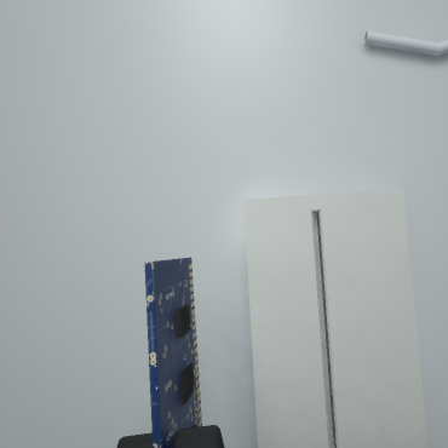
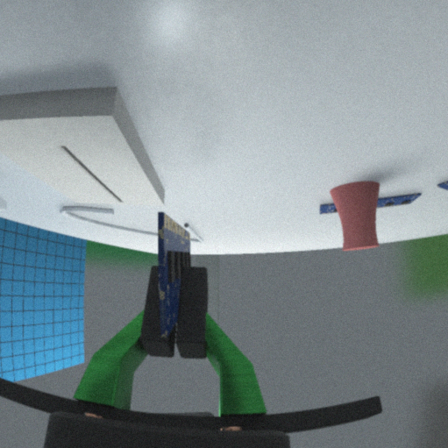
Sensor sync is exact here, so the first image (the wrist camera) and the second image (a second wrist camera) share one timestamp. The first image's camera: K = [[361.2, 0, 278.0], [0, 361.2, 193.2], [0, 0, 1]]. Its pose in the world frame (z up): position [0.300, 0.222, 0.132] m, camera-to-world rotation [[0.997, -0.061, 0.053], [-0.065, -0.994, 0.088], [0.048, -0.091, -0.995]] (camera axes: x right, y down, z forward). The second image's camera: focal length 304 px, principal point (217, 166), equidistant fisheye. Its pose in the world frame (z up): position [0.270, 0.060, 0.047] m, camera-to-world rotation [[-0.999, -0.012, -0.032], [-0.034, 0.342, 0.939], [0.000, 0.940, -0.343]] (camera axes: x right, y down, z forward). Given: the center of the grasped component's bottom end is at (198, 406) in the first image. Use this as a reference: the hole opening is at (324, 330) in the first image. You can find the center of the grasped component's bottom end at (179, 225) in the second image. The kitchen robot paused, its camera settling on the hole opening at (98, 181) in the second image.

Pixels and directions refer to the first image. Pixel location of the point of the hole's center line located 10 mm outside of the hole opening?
(330, 340)
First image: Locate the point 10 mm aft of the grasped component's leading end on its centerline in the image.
(189, 424)
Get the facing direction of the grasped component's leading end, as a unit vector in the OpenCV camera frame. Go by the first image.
[0.00, 0.15, 0.99]
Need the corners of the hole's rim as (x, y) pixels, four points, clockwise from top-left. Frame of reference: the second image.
(60, 148), (66, 148), (122, 201), (119, 201)
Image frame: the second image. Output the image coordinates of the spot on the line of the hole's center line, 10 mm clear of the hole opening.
(96, 203)
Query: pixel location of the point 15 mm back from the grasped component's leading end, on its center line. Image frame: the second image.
(180, 264)
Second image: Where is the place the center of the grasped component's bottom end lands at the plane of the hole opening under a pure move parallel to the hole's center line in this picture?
(180, 175)
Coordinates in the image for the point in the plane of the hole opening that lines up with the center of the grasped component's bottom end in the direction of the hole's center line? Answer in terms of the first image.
(209, 375)
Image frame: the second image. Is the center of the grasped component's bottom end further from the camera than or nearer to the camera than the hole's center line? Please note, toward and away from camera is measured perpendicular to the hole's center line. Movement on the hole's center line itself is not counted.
Nearer
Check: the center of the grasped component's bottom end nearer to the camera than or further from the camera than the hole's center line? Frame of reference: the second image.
Nearer
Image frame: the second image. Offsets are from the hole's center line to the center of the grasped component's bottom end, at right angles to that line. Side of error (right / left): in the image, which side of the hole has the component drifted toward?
Right
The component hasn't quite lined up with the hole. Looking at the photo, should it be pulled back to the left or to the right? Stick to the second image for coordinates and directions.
It should be pulled back to the left.
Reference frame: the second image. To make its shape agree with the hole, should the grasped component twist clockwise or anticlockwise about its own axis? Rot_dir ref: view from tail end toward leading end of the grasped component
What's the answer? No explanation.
Clockwise
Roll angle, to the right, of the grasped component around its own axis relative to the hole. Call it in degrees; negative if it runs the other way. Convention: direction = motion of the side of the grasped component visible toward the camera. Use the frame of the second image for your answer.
-1.9
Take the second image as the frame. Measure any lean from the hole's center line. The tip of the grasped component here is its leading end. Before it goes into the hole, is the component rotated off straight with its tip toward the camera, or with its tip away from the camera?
It's rotated with its tip toward the camera.
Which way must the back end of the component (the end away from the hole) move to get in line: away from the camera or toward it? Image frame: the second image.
Toward it
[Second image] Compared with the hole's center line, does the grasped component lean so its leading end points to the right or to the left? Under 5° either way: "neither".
neither
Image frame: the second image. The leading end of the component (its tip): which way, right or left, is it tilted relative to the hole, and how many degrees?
Left, 3.1°
